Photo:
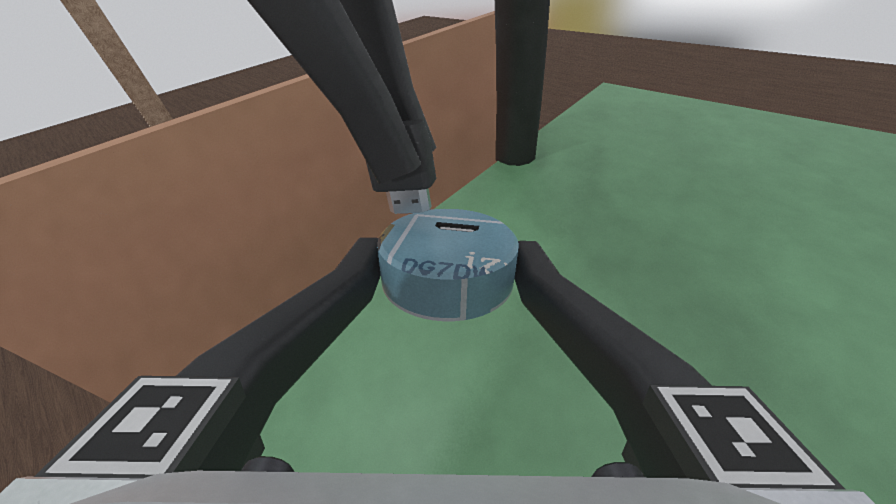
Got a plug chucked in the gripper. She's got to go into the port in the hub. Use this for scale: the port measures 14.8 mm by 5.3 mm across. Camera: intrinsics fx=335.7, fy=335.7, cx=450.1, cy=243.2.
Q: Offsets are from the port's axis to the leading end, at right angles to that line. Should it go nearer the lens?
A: Yes

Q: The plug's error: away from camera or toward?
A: Away from the camera.

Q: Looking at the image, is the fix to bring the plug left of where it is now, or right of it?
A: The fix is to bring it right.

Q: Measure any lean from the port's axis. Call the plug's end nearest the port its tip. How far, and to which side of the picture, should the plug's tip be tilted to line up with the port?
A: 8° to the left

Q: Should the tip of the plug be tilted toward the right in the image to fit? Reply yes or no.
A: no

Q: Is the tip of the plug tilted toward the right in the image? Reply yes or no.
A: yes
